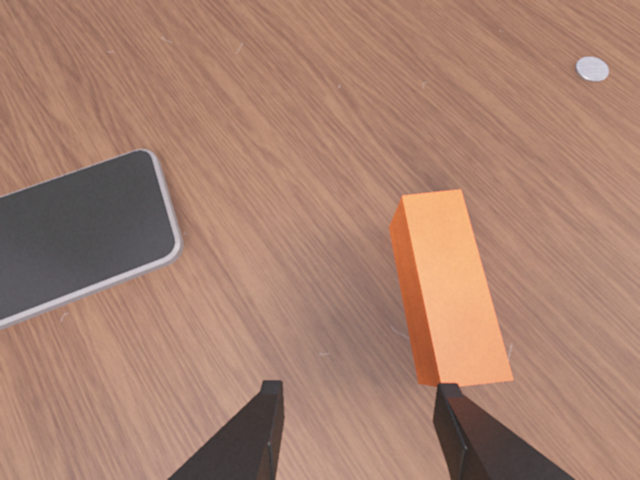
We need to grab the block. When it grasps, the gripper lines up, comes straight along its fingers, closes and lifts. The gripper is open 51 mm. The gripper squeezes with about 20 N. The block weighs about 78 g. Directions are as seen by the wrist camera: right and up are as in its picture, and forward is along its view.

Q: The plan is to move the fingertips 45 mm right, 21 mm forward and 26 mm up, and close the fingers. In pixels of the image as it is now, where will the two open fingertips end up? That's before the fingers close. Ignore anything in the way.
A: (401, 310) and (531, 311)

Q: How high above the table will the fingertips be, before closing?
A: 42 mm

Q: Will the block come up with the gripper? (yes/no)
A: yes
